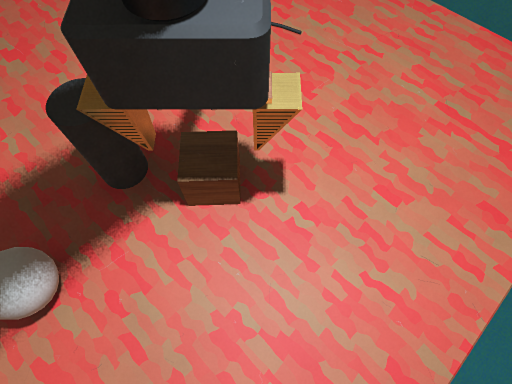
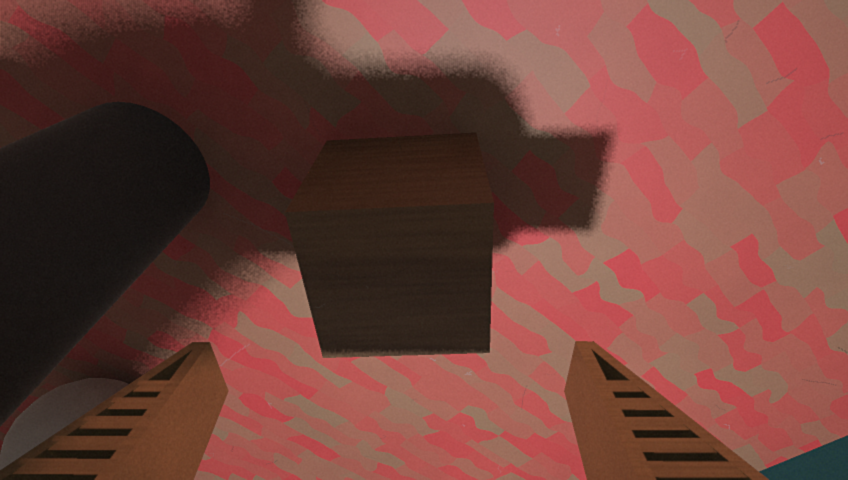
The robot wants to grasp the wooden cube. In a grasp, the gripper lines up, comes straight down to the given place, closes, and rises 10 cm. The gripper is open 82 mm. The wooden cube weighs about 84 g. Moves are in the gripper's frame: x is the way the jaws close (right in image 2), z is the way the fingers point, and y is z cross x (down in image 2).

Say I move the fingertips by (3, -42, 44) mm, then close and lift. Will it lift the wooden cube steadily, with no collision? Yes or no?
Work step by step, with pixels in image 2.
Open fingertips: (257, 132) and (562, 128)
Their height above the table: 32 mm
Way in: clear.
Between the pads: nothing. They close 3 mm to the side of it.
Answer: No

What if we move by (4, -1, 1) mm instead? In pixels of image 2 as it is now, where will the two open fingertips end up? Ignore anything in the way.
(235, 362) and (584, 362)

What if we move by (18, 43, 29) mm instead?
(340, 387) and (581, 387)

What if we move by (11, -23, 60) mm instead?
(308, 172) and (565, 169)

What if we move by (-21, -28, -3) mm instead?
(71, 279) and (486, 277)
